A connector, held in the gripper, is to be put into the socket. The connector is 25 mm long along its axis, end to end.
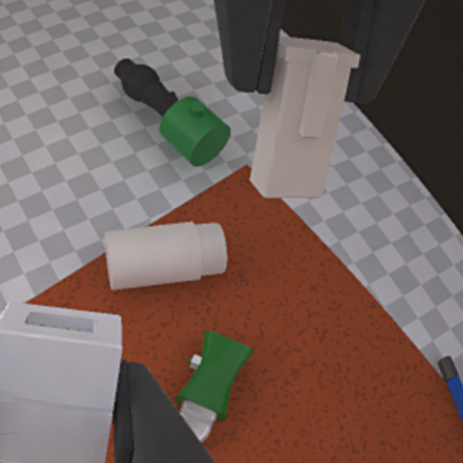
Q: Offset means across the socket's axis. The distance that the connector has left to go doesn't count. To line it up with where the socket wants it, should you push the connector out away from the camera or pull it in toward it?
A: Pull in

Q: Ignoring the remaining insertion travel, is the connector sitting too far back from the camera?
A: Yes.

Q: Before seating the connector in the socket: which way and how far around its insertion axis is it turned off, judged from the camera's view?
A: counterclockwise 12.7°

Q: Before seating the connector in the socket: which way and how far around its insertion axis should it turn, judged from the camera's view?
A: clockwise 12.7°

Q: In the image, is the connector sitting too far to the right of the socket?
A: Yes

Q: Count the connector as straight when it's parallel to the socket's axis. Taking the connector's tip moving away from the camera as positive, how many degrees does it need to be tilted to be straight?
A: -21.8°

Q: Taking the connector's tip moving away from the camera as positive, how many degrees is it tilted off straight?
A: 21.8°
